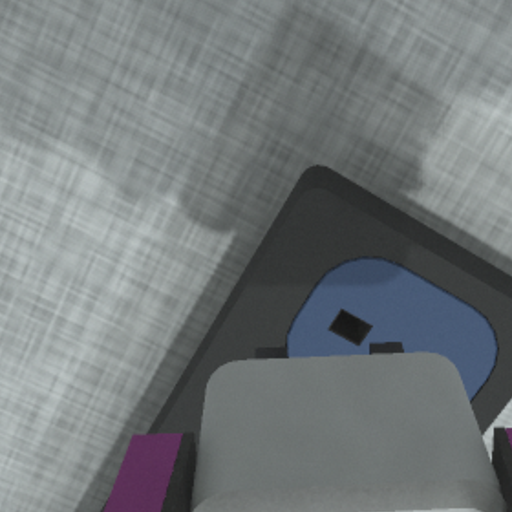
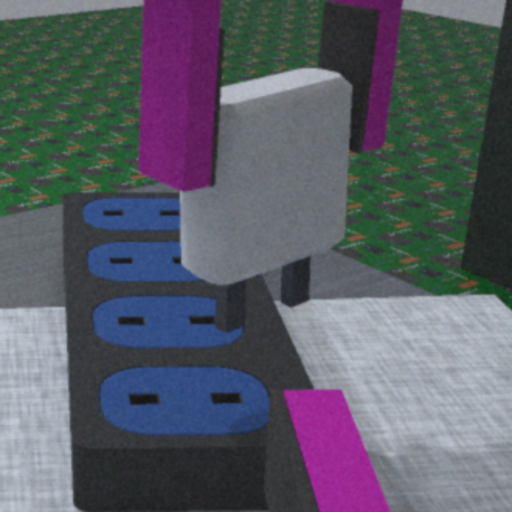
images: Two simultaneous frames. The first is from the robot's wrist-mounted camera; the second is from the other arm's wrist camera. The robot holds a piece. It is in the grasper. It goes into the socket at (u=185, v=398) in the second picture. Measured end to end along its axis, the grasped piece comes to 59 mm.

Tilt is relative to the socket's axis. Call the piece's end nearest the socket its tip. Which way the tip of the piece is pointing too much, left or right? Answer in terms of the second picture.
It points too much to the right.
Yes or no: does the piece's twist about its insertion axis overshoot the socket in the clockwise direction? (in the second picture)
No
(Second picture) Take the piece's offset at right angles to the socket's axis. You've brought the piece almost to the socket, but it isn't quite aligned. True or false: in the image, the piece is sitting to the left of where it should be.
False
